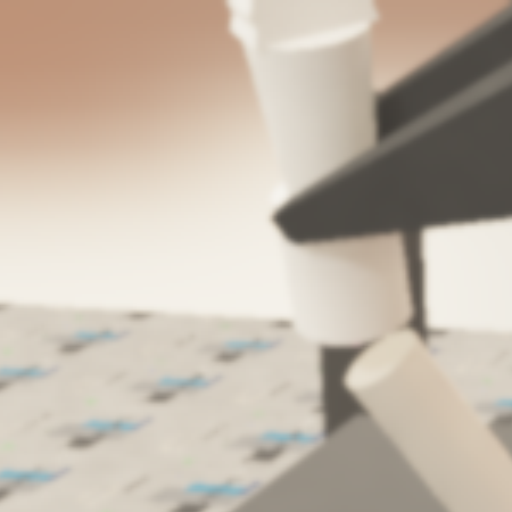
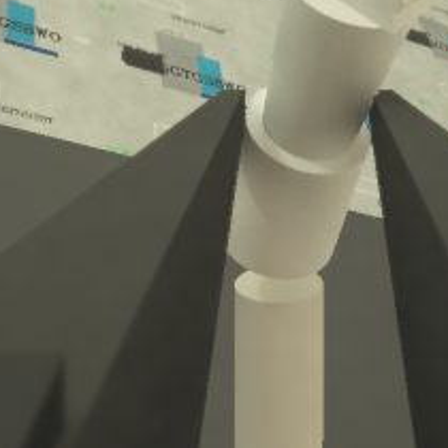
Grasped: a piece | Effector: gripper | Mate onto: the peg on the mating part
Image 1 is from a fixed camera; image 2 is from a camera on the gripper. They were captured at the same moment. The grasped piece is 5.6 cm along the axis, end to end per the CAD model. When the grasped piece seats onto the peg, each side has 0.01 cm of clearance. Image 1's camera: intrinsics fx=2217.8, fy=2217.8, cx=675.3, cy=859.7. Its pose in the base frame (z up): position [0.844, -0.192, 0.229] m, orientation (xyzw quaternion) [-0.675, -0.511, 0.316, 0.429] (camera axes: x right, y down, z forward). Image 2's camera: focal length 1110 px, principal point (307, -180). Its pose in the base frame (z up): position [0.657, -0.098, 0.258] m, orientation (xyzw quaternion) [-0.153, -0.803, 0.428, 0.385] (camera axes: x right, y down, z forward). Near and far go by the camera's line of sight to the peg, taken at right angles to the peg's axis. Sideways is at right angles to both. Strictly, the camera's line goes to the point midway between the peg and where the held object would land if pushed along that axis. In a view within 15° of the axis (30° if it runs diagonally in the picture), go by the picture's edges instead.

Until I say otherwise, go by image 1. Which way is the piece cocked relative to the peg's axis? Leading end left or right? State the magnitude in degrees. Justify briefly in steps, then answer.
Leading end at (353, 318)
30 mm back along its center line: (316, 95)
If it were straight, that would be at (206, 132)
The difference has a component of 109.4 px right
At about 8.11 px/mm, that's 109.4 / 8.11 = 13.5 mm
Its back end leans asin(13.5 / 30) = 27° that way, so its leading end points left
Final answer: left, 27°
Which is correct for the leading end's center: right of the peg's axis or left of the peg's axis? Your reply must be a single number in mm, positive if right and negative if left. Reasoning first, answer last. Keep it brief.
Leading end at (353, 318), peg at (380, 358)
Gap along the axis ≈ 7.1 mm
Pushed straight on, it lands at (385, 359)
Its miss has a component of 3.0 px right
Scale that way ≈ 7.47 px/mm
Offset = 3.0 / 7.47 = 0.4 mm
Final answer: 0.4
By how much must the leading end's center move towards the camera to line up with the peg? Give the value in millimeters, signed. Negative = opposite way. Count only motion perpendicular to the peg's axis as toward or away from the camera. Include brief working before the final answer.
Image 1: leading end at (353, 318), peg at (380, 358)
Image 2: leading end at (274, 231), peg at (278, 283)
Let g be the gap along the axis, d the offset away from image 1's camera, and s the offset to the right in image 1
s ≈ 0.4 mm
In image 1 it looks 6.2 mm out along the axis: 0.94 g + 0.35 d = 6.2
In image 2 it looks -0.5 mm across the axis (right is positive): 0.67 d + 0.74 s = -0.5
Solving: g = 7.0 mm, d = -1.2 mm
Final answer: -1.2
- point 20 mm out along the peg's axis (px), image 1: (288, 241)
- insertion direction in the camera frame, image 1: [0.52, 0.63, 0.58]
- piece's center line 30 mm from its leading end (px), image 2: (334, 44)
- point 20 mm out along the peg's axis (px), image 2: (279, 127)
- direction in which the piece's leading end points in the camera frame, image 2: [-0.24, 0.87, 0.42]
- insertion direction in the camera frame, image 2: [0.00, 1.00, 0.01]
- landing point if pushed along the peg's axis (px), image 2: (274, 287)
